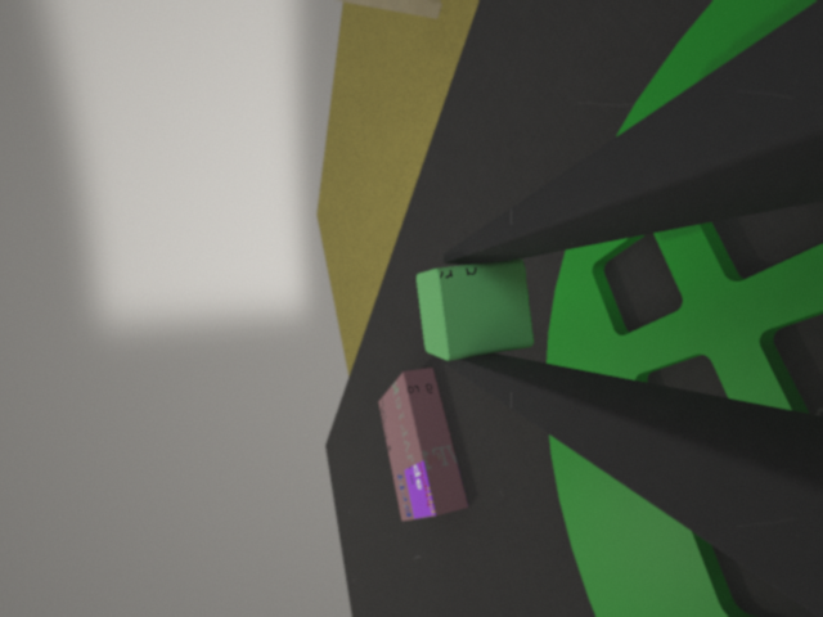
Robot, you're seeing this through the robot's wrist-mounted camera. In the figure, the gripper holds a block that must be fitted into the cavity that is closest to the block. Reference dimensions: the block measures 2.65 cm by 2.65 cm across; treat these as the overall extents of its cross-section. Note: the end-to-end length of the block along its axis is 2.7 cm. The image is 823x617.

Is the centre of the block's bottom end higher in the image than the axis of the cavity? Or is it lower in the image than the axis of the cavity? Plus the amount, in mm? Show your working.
Leading end at (510, 303), cavity at (632, 284)
Gap along the axis ≈ 44.5 mm
Pushed straight in, it lands at (615, 294)
Its miss has a component of 9.6 px down in the image
Scale that way ≈ 2.86 px/mm
Offset = 9.6 / 2.86 = 3.4 mm
Answer: lower, 3.4 mm
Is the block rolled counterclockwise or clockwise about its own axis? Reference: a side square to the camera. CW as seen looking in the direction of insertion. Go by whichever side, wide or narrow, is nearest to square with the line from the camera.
clockwise
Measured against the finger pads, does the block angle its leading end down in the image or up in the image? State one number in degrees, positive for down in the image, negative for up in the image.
-7
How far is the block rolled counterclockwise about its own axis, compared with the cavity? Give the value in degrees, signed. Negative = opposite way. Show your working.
Across its leading end, its midline runs from (505, 263) to (514, 342)
Matched to the cavity, that would run from (499, 267) to (521, 340)
So it's rolled about 23° clockwise
Answer: -23
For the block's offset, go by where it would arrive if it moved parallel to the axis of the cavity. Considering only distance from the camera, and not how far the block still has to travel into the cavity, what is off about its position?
It is too far from the camera
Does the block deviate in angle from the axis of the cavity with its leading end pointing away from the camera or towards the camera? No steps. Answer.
towards
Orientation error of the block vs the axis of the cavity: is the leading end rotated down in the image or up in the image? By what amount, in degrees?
up, 3°
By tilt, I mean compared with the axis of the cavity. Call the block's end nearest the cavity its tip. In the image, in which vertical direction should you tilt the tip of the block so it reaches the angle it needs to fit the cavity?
Down
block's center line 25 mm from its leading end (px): (435, 313)
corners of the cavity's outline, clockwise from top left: (589, 266), (649, 223), (686, 306), (617, 338)
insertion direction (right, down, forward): [0.93, -0.07, 0.36]
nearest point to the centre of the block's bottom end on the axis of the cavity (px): (523, 291)
